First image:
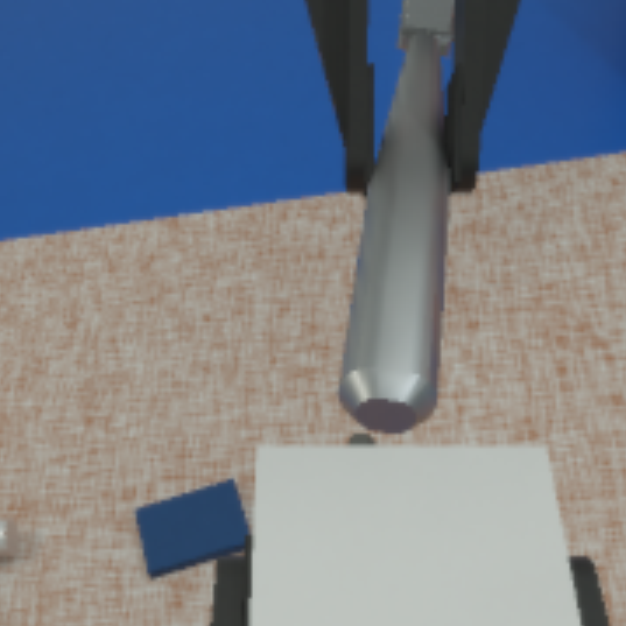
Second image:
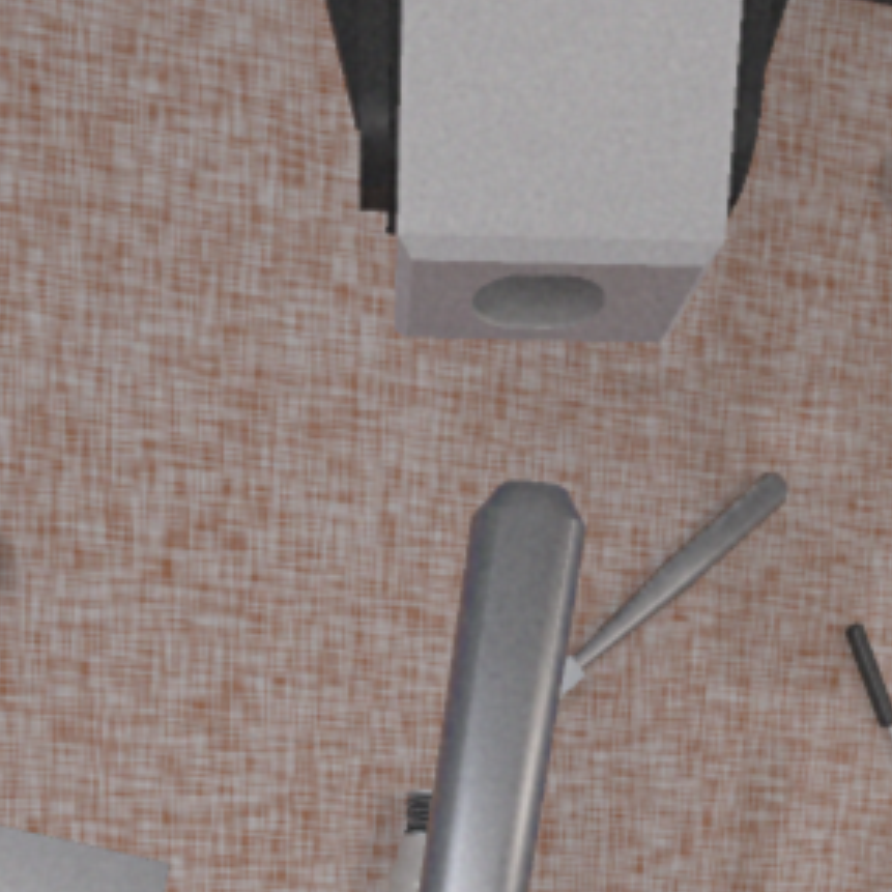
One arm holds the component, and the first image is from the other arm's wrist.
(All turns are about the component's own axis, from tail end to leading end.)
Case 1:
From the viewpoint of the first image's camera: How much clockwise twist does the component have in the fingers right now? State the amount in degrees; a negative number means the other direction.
+6
